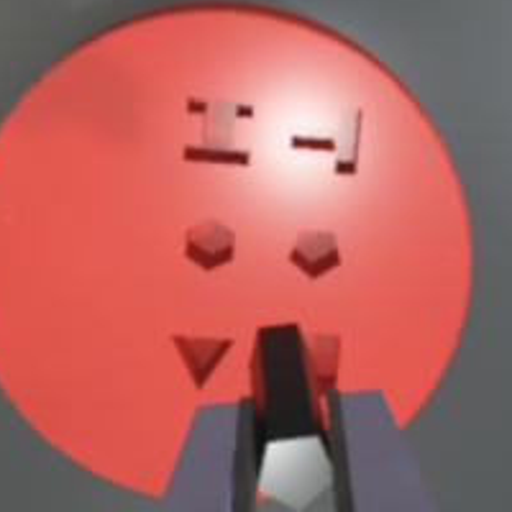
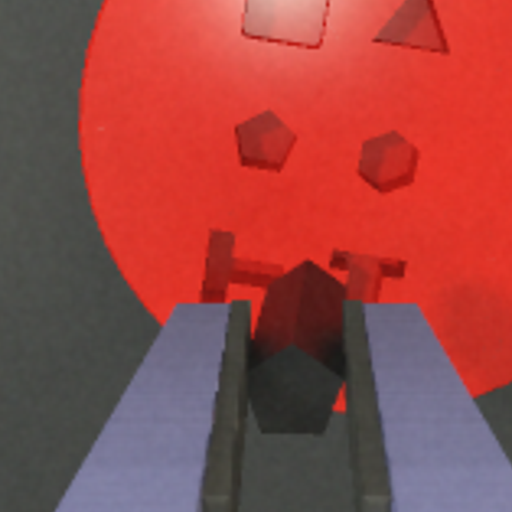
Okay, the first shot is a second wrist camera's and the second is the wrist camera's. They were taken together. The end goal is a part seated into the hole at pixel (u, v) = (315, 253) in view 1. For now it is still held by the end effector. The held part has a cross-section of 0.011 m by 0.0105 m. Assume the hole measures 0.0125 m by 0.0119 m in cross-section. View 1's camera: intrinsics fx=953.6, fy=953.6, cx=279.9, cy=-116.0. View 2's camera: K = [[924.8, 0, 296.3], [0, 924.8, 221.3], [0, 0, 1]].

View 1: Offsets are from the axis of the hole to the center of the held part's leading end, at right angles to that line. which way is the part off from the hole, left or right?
left
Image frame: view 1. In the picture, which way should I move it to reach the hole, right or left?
right
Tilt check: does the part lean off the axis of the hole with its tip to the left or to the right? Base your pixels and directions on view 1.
Left
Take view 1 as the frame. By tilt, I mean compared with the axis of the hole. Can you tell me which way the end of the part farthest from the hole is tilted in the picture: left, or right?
Right
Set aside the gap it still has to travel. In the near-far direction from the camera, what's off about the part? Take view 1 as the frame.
It's too near the camera.
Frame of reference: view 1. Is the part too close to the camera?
Yes.
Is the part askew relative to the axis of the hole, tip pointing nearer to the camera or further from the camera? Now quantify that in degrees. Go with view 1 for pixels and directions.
0°
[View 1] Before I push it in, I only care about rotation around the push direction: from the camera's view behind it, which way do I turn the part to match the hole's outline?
Clockwise
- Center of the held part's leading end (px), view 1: (279, 350)
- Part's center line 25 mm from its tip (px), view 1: (293, 449)
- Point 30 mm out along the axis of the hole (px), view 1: (320, 322)
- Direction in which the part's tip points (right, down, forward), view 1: [-0.08, -0.08, 0.99]
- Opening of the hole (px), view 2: (264, 142)
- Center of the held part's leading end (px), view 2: (307, 298)
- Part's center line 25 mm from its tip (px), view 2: (295, 375)
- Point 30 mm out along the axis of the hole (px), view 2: (261, 177)
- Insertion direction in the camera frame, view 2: [-0.01, -0.27, 0.96]
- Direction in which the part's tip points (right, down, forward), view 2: [0.07, -0.26, 0.96]
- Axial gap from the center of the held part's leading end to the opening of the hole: 56.9 mm
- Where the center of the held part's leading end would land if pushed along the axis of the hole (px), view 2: (300, 196)
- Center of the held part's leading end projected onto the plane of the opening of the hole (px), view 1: (281, 210)
